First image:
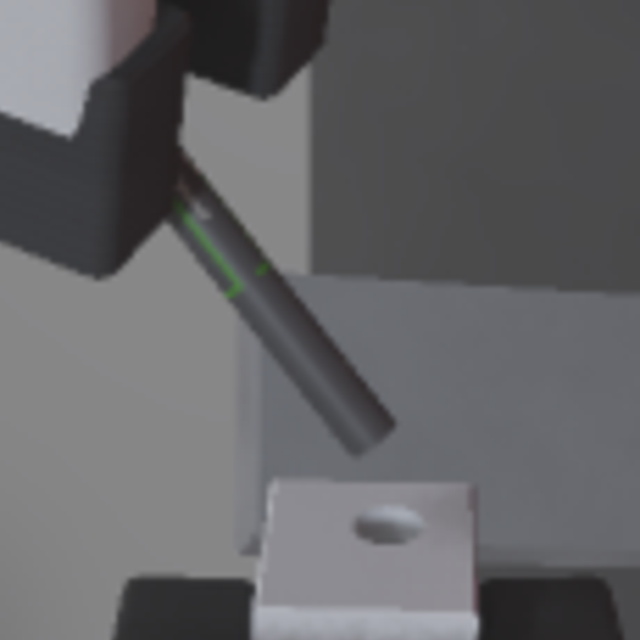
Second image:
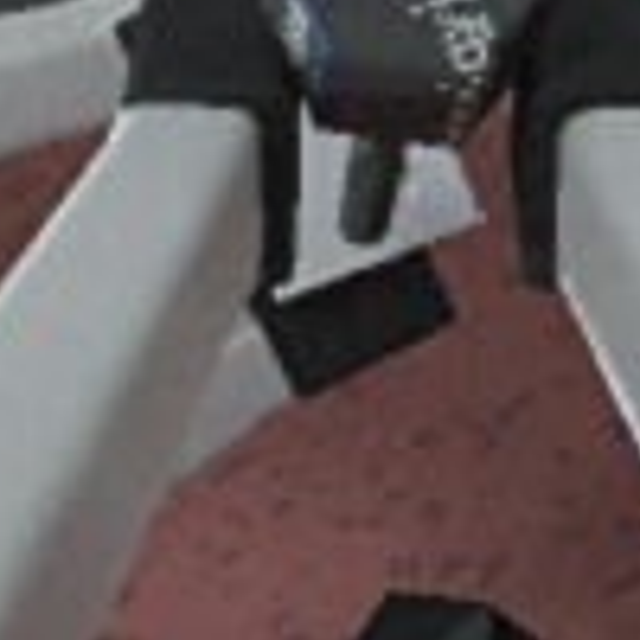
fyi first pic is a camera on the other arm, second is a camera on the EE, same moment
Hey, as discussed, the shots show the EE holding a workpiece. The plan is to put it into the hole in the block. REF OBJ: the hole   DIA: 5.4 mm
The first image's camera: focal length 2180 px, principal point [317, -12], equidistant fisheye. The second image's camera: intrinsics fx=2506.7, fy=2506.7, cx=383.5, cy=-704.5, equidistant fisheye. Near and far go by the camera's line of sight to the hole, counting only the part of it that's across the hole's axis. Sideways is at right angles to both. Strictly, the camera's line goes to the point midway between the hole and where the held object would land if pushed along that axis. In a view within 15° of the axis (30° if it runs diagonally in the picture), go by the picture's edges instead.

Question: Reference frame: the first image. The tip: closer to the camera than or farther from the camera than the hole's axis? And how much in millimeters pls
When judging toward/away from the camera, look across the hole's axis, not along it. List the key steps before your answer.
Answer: The first image: tip at [374, 439], hole at [388, 525]
The second image: tip at [363, 222], hole at [382, 183]
Let g be the gap along the axis, d the offset away from the first image's camera, and s the offset to the right in the first image
s ≈ -1.1 mm
In the first image it looks 6.1 mm out along the axis: 0.84 g + 0.54 d = 6.1
In the second image it looks -2.6 mm across the axis (right is positive): 1.0 d - 0.01 s = -2.6
Solving: g = 8.9 mm, d = -2.6 mm
So: 2.6 mm closer
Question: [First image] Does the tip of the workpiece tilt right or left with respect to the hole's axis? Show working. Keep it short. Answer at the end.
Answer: Tip at [374, 439]
20 mm back along its center line: [202, 220]
If it were straight, that would be at [375, 183]
The difference has a component of 176.6 px left
At about 14.42 px/mm, that's 176.6 / 14.42 = 12.2 mm
Its tail end leans asin(12.2 / 20) = 38° that way, so its tip points right
So: Right
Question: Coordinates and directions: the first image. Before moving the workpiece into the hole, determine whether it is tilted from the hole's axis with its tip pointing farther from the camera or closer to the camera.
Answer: Closer
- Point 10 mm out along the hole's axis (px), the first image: [389, 409]
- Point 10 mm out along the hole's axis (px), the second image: [402, 226]
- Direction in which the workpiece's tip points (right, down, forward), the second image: [-0.07, 0.65, 0.76]
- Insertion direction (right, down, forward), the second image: [-0.15, 0.01, 0.99]
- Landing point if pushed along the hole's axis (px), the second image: [348, 184]
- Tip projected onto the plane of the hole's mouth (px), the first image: [373, 544]
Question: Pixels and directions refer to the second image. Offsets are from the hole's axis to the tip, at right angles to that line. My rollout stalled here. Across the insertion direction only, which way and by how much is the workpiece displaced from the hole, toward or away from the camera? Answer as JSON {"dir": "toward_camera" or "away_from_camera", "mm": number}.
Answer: {"dir": "toward_camera", "mm": 1.1}
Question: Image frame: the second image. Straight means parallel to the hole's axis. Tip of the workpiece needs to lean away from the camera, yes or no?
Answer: No
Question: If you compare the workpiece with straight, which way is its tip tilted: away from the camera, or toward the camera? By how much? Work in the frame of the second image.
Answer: Away from the camera, 39 degrees
